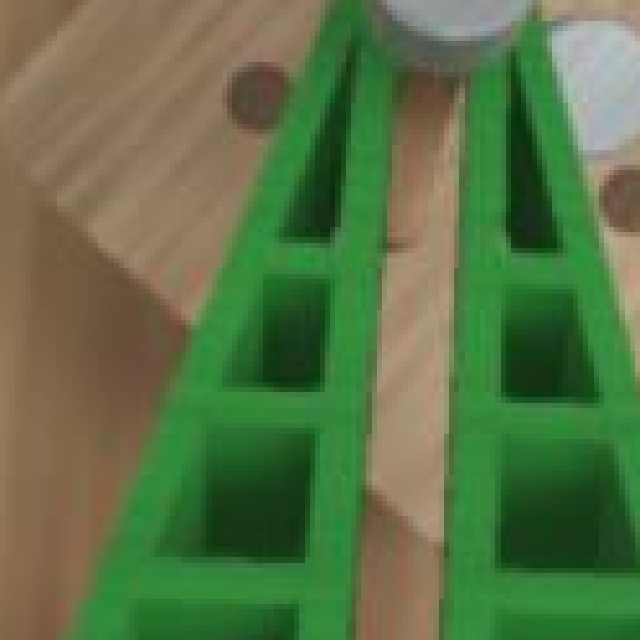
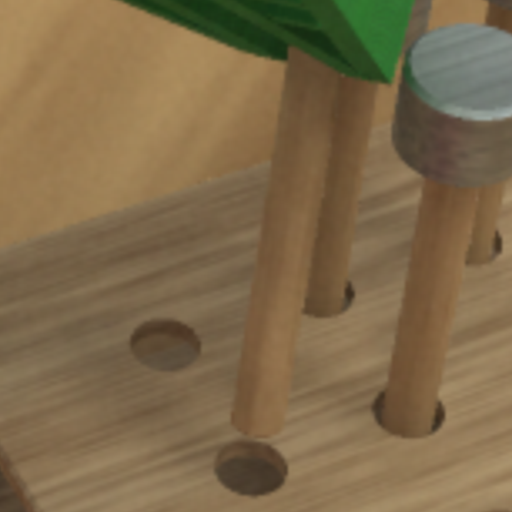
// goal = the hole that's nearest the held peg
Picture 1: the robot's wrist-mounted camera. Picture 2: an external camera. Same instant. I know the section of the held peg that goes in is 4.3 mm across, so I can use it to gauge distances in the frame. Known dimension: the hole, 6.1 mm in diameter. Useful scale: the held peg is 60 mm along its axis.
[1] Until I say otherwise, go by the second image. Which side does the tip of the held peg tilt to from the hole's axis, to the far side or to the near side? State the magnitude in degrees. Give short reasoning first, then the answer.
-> Tip at [256, 425]
30 mm back along its center line: [311, 87]
If it were straight, that would be at [293, 158]
The difference has a component of 87.9 px to the far side
At about 9.12 px/mm, that's 87.9 / 9.12 = 9.6 mm
Its rear end leans asin(9.6 / 30) = 19° that way, so its tip points to the near side
Answer: near side, 19 degrees
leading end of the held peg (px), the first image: [397, 219]
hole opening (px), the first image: [390, 216]
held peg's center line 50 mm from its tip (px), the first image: [443, 13]
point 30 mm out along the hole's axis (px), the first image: [436, 238]
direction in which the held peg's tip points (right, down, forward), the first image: [-0.15, 0.42, 0.89]
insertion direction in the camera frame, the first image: [-0.21, 0.11, 0.97]
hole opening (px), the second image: [250, 468]
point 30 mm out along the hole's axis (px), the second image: [286, 208]
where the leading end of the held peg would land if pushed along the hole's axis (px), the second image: [251, 467]
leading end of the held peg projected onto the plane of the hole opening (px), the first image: [390, 216]
